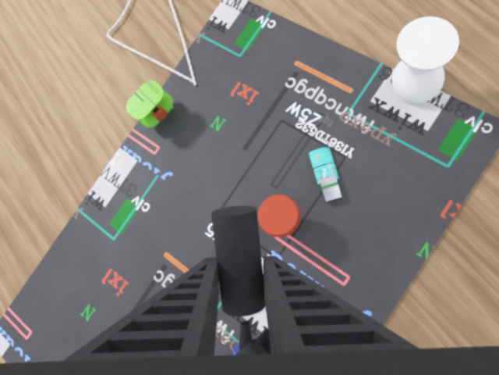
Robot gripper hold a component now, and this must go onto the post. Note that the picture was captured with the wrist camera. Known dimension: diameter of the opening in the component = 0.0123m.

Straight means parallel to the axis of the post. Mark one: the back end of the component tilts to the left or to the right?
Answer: left

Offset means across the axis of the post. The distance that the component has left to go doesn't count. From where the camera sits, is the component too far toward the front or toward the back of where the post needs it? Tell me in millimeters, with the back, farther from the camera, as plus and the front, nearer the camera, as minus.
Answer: -2.0 mm

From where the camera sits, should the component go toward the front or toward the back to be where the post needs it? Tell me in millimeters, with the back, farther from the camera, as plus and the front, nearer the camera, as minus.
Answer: +2.0 mm
